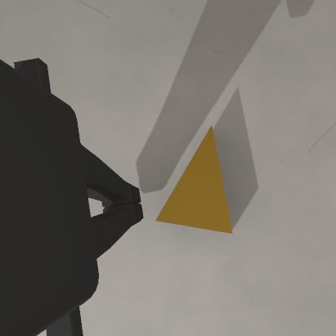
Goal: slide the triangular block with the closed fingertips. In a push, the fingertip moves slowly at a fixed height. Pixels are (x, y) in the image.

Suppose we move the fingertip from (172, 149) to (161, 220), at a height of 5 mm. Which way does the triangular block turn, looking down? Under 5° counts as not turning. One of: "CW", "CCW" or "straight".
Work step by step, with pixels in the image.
In the image, it goes mostly down.
The center of mass is at (201, 192).
The push's line passes left of the center of mass.
Pushing down, left of the center of mass, turns it counterclockwise.
Answer: CCW
